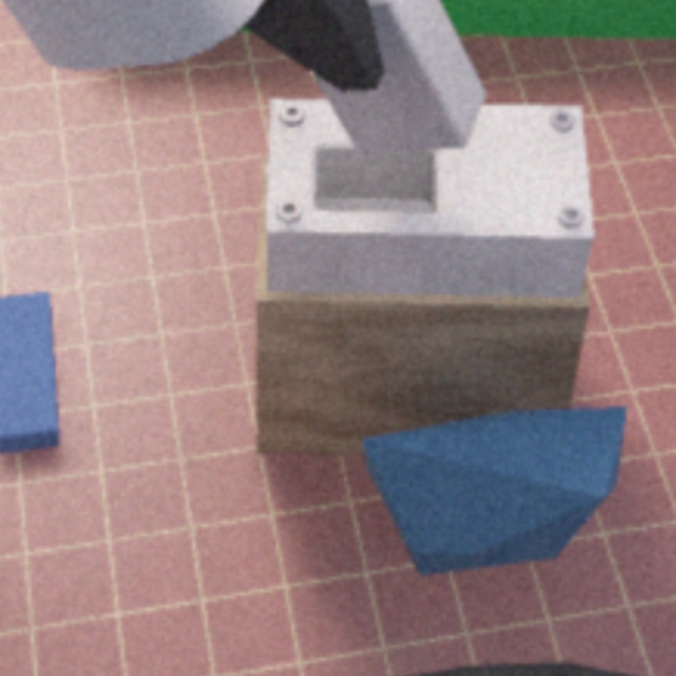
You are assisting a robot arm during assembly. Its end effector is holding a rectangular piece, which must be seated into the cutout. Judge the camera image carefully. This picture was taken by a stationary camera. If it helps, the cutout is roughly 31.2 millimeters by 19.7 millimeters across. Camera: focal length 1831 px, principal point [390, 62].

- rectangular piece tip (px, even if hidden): [422, 125]
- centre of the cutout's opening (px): [375, 178]
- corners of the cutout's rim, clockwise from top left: [314, 146], [436, 149], [438, 211], [313, 208]
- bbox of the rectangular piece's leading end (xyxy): [361, 96, 483, 154]
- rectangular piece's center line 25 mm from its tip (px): [384, 54]
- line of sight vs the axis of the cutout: 36 degrees
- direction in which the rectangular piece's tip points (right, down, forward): [0.38, 0.70, 0.61]
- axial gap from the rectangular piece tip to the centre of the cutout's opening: 18.7 mm
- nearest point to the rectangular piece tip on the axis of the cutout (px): [379, 133]
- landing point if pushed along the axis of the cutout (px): [417, 170]
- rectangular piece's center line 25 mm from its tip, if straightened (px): [429, 60]
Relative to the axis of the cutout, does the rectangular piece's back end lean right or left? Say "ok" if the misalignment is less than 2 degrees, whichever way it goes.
left
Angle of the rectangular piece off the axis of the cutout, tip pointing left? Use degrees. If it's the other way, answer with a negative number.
-26
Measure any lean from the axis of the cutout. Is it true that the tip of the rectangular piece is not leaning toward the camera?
No
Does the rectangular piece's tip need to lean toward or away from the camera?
It needs to lean away from the camera.
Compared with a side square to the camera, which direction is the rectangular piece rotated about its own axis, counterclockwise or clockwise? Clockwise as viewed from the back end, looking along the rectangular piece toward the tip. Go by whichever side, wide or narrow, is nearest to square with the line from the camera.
clockwise
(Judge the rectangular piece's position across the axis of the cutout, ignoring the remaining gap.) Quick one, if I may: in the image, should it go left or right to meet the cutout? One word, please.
left
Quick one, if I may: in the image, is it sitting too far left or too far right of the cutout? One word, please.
right
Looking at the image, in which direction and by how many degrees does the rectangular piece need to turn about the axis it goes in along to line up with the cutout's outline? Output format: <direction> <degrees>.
counterclockwise 16
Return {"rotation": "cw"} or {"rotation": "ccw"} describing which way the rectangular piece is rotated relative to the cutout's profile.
{"rotation": "cw"}
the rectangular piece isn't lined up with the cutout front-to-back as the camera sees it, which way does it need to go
forward, toward the camera
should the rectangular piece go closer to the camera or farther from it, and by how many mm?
closer to the camera, 3.8 mm
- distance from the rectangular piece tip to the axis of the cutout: 11.1 mm
